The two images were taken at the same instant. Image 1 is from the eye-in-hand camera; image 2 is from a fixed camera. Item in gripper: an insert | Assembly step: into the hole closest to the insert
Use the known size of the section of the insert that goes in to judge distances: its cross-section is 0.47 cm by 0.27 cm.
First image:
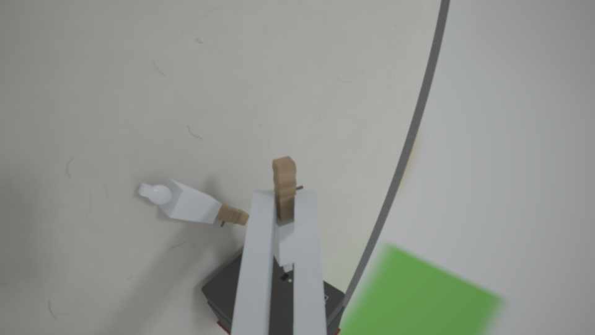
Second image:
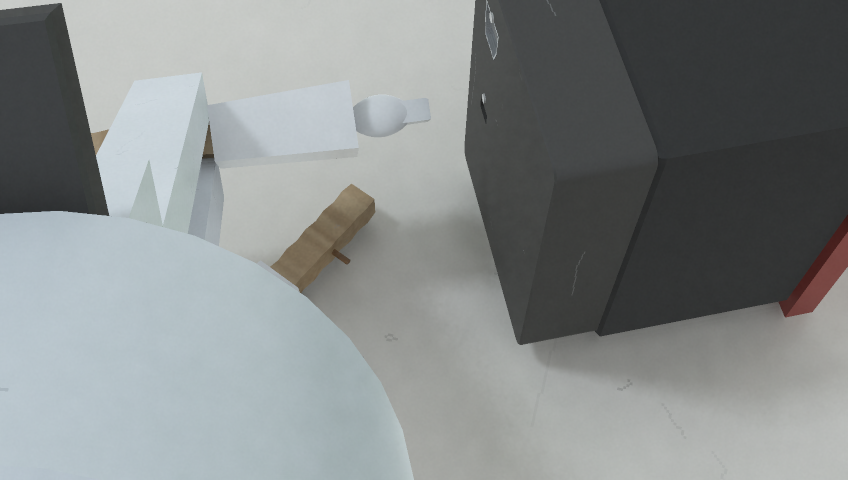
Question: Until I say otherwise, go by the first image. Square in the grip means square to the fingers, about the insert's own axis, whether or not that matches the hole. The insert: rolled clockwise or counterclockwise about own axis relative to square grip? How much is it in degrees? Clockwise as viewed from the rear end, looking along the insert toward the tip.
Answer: Unclear from this view: probably between 10° counterclockwise and 47° counterclockwise. A closer look or another angle would help.
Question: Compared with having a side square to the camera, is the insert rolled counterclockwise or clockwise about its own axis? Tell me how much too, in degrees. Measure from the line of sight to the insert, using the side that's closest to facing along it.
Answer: Unclear from this view: somewhere between 0° and 37° counterclockwise. I'd look again from closer, or from another side.
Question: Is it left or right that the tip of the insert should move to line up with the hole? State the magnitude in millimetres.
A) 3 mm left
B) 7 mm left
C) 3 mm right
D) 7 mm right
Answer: A
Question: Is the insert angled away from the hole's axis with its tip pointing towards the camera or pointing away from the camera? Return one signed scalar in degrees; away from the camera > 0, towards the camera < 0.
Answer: -1
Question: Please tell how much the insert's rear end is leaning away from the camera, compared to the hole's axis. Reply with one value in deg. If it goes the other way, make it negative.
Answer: +1
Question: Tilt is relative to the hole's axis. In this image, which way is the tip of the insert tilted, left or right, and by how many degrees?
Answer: Left, 2 degrees
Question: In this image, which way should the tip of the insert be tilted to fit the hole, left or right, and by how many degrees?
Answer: Right, 2 degrees
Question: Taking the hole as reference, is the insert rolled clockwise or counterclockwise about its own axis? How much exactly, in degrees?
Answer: Unclear from this view: probably between 41° clockwise and 4° clockwise. A closer look or another angle would help.
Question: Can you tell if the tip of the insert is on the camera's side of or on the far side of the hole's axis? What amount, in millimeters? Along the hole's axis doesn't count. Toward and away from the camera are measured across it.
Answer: 2 mm to the camera's side
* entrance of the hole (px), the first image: (284, 276)
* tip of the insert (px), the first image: (288, 269)
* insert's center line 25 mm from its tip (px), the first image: (286, 243)
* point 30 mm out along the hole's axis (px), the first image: (280, 248)
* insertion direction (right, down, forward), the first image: [0.03, 0.79, 0.61]
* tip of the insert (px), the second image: (429, 109)
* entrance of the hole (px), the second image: (483, 110)
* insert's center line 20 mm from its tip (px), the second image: (335, 121)
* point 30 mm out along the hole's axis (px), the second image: (346, 134)
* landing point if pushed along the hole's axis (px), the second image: (484, 100)
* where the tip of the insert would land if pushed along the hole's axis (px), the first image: (289, 279)
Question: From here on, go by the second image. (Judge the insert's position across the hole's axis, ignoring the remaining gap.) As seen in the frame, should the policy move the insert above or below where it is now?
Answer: Below
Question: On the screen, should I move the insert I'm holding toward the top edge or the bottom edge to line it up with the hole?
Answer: bottom
